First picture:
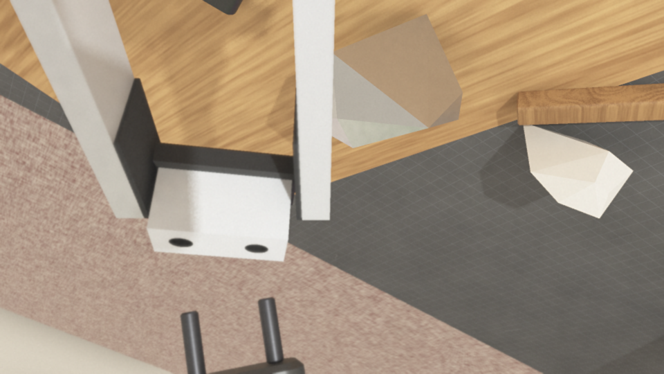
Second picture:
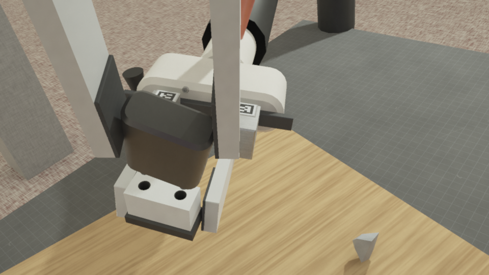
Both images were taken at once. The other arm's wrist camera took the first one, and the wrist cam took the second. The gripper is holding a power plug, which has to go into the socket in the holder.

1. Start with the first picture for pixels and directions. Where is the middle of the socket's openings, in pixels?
[219, 245]

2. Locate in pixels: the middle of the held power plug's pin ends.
[227, 304]

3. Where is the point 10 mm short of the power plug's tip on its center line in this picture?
[233, 345]

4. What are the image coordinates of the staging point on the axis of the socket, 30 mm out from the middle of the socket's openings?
[203, 367]

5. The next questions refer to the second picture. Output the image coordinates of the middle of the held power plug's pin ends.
[164, 178]

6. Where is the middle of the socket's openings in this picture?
[162, 190]

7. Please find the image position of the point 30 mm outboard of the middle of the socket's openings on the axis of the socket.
[156, 147]

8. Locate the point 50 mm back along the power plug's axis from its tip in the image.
[168, 130]

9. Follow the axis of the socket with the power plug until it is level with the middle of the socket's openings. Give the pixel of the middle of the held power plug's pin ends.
[166, 197]

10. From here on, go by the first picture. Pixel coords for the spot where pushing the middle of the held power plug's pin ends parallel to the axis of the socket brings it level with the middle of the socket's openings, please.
[234, 251]

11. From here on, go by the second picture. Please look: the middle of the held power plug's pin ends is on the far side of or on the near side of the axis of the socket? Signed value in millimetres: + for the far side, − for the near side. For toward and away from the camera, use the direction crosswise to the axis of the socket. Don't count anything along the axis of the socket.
-4.8

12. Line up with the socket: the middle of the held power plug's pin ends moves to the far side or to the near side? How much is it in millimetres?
far side, 4.8 mm

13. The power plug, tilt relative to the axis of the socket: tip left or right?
left

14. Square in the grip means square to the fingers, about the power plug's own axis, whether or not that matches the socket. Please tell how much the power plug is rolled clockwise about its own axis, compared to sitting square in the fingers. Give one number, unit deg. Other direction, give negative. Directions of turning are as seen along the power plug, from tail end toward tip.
17

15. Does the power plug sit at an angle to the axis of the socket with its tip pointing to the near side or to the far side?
far side

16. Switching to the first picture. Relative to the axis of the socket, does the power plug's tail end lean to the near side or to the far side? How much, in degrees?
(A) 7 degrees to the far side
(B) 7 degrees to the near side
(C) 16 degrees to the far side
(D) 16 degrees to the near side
C

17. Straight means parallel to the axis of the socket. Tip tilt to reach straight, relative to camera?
16° away from the camera.
